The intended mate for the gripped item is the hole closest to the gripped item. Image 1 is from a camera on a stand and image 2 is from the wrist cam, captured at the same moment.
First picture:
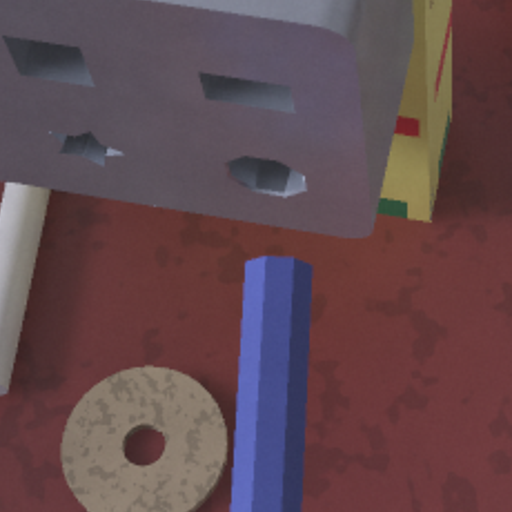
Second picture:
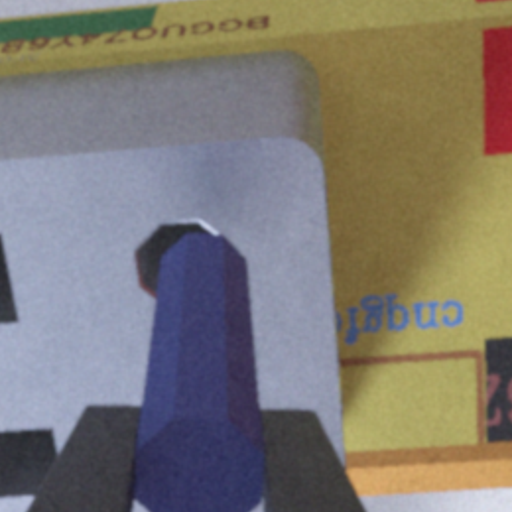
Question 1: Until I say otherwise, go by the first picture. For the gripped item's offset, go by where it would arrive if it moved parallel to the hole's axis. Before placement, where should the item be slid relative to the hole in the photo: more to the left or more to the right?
It should be slid more to the left.
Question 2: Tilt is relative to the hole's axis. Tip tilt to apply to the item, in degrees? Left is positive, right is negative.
-10.0°
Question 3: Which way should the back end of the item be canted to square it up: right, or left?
It should be canted left.
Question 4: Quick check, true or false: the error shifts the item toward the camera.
False
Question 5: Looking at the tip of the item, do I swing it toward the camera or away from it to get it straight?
Away
